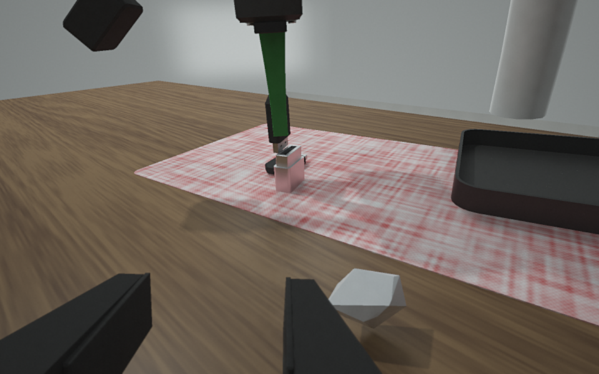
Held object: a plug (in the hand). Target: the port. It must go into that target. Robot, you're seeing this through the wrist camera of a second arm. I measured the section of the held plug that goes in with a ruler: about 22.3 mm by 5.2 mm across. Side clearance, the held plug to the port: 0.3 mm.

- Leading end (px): [281, 148]
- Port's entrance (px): [288, 150]
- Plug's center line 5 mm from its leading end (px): [280, 143]
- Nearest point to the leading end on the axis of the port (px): [288, 149]
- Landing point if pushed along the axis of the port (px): [281, 149]

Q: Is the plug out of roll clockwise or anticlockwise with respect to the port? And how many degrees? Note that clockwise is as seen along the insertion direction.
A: Anticlockwise, 4°

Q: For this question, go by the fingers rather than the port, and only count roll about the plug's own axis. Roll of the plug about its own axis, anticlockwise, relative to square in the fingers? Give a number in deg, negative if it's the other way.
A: -23

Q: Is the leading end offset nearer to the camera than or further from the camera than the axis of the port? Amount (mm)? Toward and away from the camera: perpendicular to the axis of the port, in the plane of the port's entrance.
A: Unclear from this view: probably between 2.0 mm nearer and 9.0 mm further. I'd look again from closer, or from another side.
